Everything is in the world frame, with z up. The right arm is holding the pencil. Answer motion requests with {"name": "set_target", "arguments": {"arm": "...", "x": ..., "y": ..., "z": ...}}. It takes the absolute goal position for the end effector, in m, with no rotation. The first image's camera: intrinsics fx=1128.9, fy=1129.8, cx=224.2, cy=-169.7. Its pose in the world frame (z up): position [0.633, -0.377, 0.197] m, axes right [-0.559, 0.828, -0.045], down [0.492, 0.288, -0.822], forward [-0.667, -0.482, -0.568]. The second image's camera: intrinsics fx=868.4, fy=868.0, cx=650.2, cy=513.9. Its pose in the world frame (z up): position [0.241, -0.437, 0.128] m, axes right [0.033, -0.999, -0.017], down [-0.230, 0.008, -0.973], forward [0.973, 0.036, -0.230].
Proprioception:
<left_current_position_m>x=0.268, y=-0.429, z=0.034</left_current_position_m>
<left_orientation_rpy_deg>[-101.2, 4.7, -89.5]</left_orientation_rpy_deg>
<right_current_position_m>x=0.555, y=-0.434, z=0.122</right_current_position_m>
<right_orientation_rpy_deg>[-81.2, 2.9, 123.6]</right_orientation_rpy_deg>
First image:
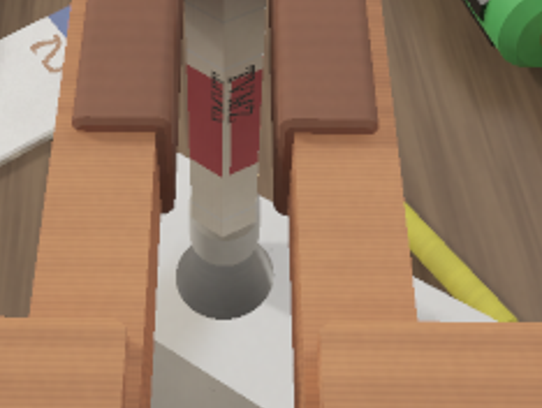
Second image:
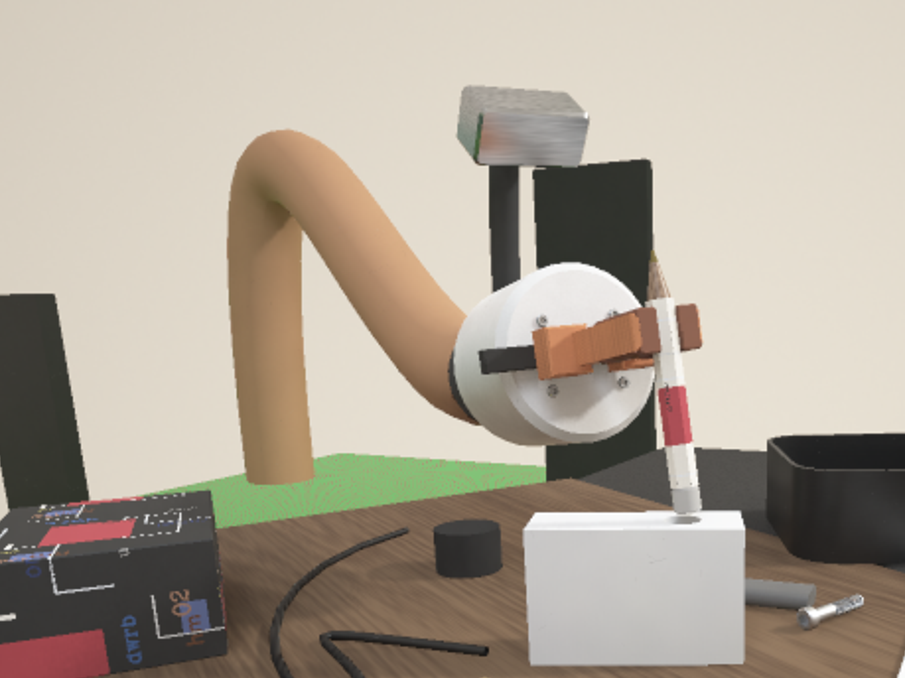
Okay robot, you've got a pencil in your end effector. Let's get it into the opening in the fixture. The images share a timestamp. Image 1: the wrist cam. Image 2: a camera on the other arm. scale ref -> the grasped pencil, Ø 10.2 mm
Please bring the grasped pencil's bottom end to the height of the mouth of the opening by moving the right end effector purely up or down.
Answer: {"name": "set_target", "arguments": {"arm": "right", "x": 0.555, "y": -0.434, "z": 0.118}}

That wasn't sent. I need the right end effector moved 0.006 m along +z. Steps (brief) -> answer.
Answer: Now at x=0.555, y=-0.434, z=0.122
Move by x=0.000, y=0.000, z=0.006
x: 0.555 + 0.000 = 0.555
y: -0.434 + 0.000 = -0.434
z: 0.122 + 0.006 = 0.128
Final answer: {"name": "set_target", "arguments": {"arm": "right", "x": 0.555, "y": -0.434, "z": 0.128}}
